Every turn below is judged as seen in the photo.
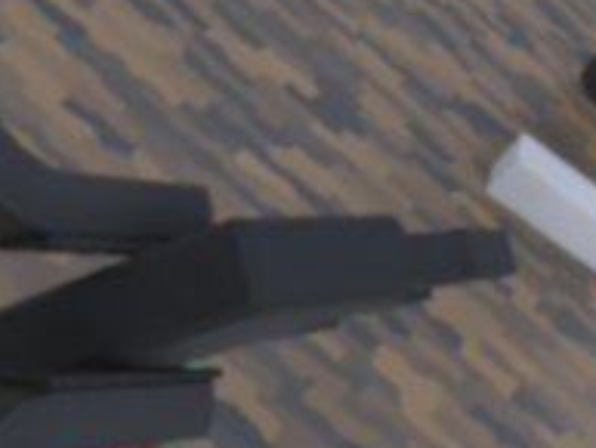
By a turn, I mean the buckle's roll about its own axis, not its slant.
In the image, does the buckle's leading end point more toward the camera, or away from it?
away

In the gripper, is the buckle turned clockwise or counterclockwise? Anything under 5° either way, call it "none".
counterclockwise

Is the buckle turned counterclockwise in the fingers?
yes
